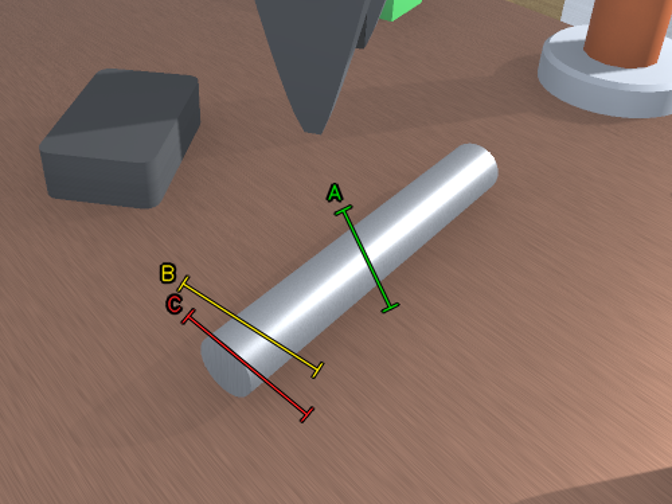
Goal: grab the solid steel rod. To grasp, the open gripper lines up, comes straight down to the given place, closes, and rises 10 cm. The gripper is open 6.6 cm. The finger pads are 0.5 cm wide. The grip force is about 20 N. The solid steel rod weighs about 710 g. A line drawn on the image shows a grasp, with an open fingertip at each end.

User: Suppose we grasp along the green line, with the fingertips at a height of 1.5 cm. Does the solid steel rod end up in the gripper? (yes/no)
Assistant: no
